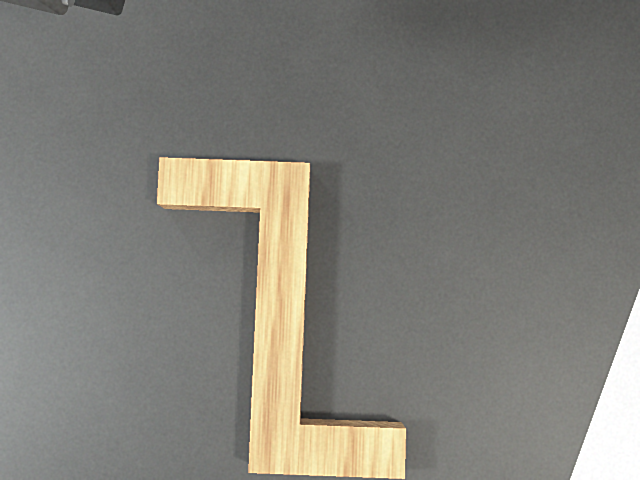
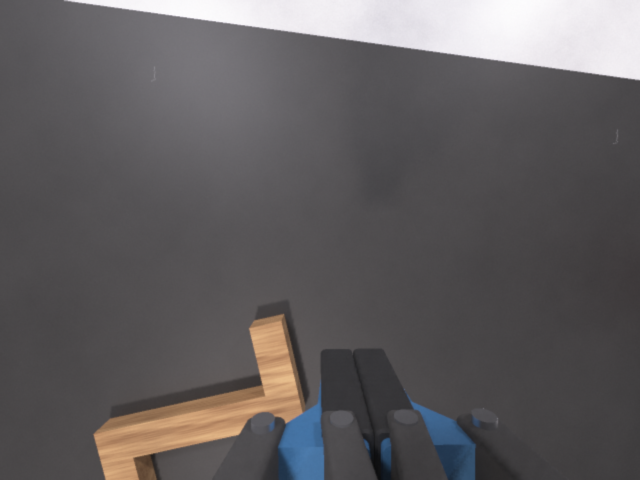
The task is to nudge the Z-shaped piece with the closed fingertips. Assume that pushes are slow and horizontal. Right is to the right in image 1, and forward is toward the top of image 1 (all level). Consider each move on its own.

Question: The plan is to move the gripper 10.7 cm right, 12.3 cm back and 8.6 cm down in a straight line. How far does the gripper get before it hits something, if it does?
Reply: All the way

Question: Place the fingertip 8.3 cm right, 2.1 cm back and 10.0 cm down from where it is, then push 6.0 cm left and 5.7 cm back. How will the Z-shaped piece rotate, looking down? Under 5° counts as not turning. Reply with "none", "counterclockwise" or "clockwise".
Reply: counterclockwise

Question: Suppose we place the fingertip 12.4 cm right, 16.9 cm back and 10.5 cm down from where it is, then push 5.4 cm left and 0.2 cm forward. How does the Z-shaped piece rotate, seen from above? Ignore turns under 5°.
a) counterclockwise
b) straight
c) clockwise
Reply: c

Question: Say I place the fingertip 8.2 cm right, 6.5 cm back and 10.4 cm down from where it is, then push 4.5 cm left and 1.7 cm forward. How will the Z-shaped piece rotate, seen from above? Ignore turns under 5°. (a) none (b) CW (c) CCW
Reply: c

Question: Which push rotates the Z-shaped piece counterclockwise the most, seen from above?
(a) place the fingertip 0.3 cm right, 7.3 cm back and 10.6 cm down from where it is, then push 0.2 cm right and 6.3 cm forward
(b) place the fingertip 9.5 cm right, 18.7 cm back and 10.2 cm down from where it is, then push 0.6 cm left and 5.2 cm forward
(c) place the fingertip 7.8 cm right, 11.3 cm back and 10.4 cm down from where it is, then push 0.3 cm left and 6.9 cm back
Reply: (b)

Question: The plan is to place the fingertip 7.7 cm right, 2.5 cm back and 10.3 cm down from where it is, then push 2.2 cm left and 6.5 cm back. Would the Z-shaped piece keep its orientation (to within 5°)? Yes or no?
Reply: No

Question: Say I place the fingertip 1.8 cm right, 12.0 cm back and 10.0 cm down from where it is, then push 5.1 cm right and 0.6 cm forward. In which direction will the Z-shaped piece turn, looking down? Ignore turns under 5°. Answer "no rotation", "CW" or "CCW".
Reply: CCW

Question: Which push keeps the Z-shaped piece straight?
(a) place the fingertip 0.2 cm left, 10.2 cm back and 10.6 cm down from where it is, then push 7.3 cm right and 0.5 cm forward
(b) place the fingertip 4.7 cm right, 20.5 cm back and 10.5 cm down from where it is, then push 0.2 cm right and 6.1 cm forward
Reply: (b)

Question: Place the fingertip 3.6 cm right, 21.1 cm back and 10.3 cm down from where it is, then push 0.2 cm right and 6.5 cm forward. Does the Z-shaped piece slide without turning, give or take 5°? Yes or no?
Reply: Yes
